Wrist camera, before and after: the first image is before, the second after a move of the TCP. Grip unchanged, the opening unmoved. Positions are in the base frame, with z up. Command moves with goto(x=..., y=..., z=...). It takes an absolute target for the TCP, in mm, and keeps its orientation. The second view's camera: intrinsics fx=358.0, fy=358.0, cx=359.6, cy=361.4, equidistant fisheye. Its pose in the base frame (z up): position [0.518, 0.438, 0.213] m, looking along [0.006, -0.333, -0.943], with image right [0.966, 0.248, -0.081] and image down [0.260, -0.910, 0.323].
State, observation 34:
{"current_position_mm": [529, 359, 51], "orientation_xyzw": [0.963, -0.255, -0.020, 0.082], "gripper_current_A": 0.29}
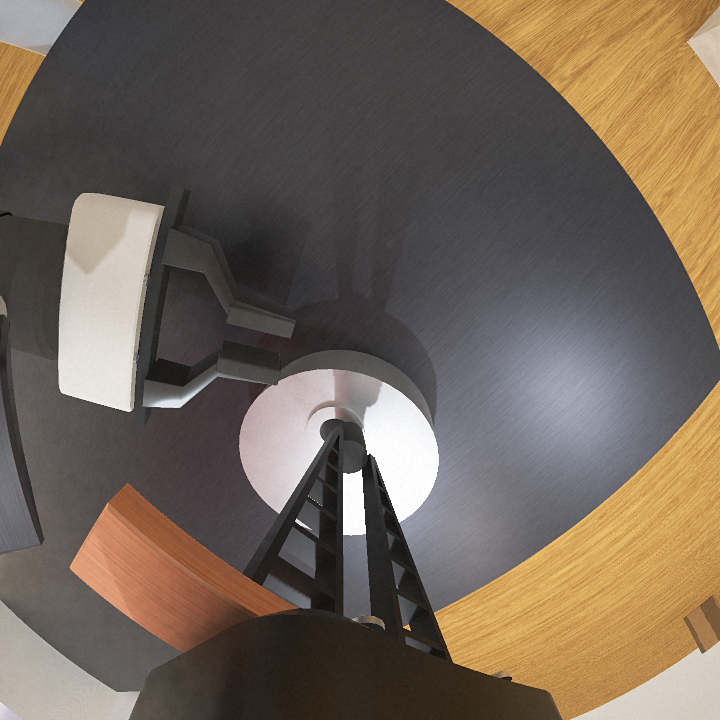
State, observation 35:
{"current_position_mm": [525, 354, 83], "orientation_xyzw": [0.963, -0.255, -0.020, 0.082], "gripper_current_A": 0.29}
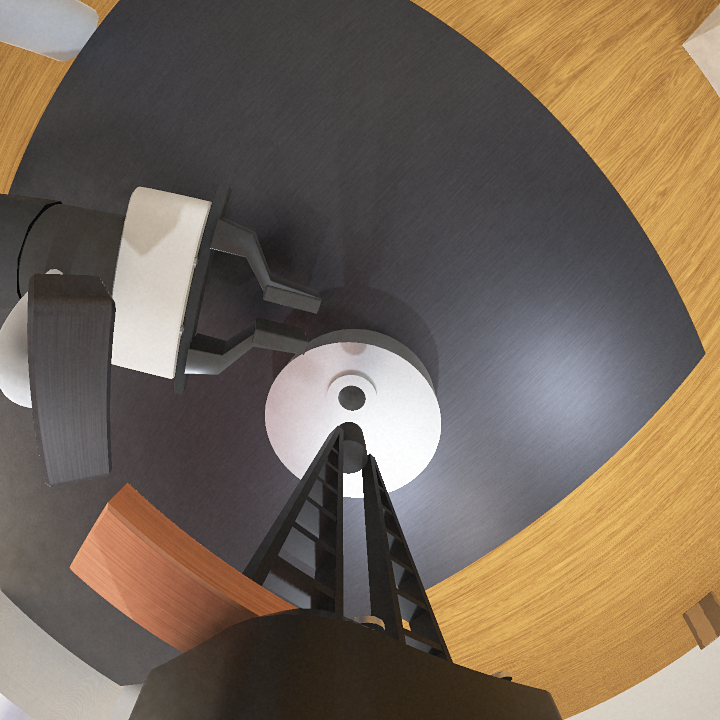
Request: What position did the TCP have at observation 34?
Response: [529, 359, 51]
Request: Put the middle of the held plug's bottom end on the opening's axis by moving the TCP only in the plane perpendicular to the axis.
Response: goto(x=522, y=356, z=83)
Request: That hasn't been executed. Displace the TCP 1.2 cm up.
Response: goto(x=525, y=354, z=95)
